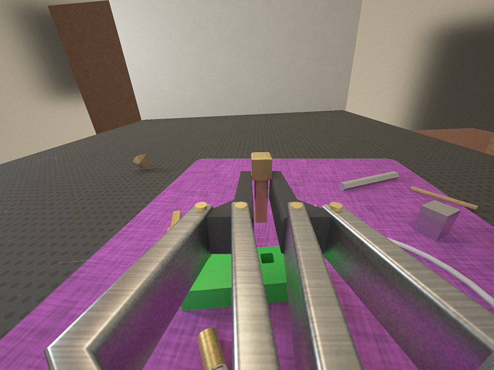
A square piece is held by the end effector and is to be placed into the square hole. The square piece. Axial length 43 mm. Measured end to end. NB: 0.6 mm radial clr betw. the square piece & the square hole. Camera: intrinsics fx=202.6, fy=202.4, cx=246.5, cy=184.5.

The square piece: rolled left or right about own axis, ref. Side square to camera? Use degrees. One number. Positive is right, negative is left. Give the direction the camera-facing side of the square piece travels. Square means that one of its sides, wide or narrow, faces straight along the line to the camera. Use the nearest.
4
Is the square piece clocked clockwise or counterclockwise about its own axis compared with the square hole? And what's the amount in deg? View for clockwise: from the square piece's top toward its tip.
3° clockwise
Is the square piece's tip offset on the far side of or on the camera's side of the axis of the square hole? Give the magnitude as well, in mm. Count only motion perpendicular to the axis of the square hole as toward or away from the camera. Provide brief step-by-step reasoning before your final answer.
Tip at x=260, y=218, square hole at x=267, y=258
Gap along the axis ≈ 30.4 mm
Pushed straight in, it lands at x=261, y=253
Its miss has a component of 4.1 px away from the camera
Scale that way ≈ 1.08 px/mm
Offset = 4.1 / 1.08 = 3.8 mm
So: 3.8 mm to the far side
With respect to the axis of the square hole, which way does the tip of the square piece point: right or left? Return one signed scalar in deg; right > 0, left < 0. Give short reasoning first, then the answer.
Tip at x=260, y=218
30 mm back along its center line: x=261, y=176
If it were straight, that would be at x=259, y=176
The difference has a component of 1.6 px right
At about 1.73 px/mm, that's 1.6 / 1.73 = 0.9 mm
Its top leans asin(0.9 / 30) = 2° that way, so its tip points left
So: -2
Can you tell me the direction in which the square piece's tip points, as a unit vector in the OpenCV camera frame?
[0.02, 0.90, 0.44]
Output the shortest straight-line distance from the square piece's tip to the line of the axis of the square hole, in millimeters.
5.6
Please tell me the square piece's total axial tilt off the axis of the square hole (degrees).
2
